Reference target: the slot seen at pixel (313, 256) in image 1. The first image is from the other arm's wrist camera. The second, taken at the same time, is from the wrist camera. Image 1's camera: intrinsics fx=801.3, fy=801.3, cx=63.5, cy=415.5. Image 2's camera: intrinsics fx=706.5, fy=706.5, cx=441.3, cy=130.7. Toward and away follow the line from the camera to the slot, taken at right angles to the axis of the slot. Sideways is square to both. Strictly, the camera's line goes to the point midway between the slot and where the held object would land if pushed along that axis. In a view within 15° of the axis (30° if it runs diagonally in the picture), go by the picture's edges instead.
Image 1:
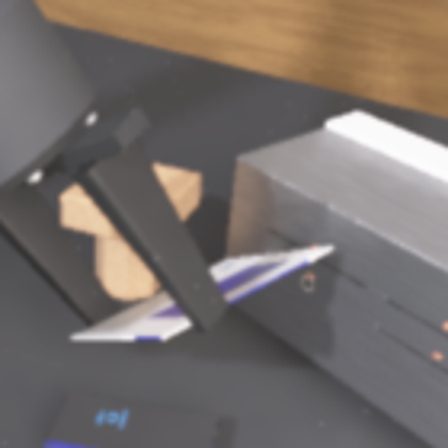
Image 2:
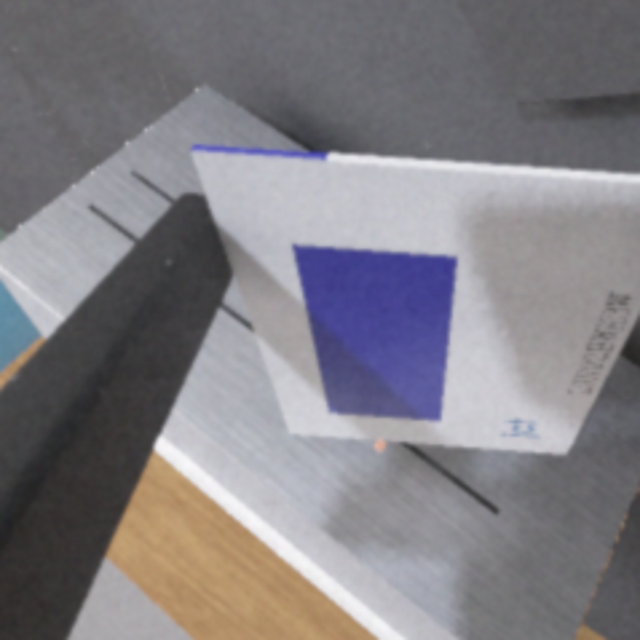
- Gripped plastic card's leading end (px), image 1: [276, 254]
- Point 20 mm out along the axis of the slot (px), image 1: [275, 271]
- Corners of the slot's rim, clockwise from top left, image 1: [268, 227], [364, 284], [363, 287], [267, 230]
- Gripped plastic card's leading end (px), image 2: [428, 441]
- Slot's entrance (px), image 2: [390, 431]
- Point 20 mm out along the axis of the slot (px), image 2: [399, 401]
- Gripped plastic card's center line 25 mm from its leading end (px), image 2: [431, 391]
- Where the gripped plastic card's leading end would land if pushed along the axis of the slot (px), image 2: [420, 457]
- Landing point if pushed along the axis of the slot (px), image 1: [299, 245]
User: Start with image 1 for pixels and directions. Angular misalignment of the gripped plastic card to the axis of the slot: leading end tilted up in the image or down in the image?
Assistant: Up
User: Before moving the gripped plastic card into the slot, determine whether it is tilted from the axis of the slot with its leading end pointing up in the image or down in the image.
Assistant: Up
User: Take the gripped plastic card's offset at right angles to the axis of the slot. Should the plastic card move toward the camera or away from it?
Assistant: toward
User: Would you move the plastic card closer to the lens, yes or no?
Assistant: Yes
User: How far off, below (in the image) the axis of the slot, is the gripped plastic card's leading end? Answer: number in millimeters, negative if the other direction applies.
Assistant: -5.9
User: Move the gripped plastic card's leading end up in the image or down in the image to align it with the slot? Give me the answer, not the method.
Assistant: Down
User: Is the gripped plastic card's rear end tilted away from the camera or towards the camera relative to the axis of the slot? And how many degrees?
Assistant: 6° towards
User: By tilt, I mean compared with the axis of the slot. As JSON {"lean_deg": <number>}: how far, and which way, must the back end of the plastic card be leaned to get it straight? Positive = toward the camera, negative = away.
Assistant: {"lean_deg": -6}
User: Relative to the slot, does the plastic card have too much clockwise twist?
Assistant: No.
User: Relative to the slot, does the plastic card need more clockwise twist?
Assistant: Yes.
